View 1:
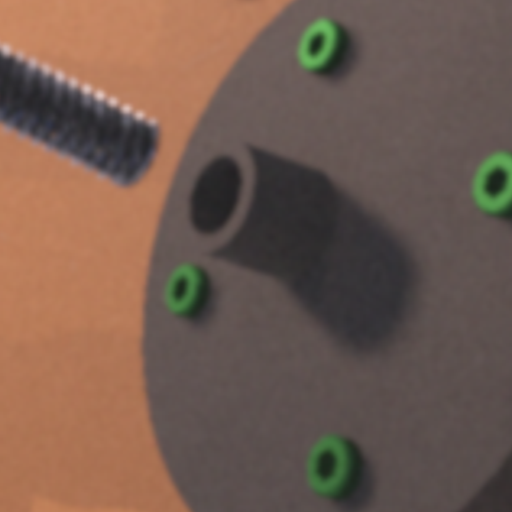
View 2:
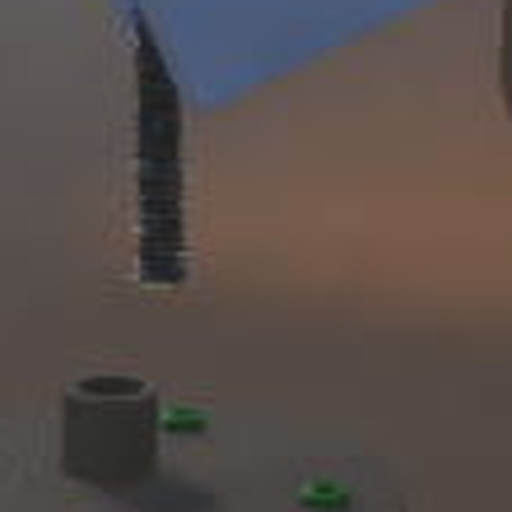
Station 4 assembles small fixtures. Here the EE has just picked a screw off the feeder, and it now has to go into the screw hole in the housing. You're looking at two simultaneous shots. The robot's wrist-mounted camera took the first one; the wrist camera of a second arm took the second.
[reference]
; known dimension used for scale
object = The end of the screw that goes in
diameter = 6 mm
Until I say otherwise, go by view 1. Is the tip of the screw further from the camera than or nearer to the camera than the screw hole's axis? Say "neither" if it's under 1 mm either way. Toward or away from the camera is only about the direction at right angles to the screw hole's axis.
Nearer

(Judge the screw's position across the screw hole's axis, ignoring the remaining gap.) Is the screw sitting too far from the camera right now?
No

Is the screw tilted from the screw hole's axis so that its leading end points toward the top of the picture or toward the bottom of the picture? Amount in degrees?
Down, 7°

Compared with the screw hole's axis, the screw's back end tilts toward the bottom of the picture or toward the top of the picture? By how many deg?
Up, 7°

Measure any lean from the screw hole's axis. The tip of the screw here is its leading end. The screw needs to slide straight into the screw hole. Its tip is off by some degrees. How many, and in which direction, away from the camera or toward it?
9 degrees, toward the camera.
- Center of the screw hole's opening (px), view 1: (215, 195)
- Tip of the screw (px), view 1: (141, 156)
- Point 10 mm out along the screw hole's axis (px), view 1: (114, 159)
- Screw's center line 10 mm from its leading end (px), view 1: (30, 100)
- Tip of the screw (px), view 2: (161, 285)
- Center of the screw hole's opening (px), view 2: (109, 386)
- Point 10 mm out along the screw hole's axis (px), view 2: (111, 289)
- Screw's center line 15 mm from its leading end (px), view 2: (159, 133)
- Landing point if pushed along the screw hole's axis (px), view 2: (160, 397)
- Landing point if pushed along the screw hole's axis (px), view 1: (261, 198)

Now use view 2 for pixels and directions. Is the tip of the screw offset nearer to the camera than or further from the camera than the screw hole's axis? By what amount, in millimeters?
Nearer, 3.6 mm
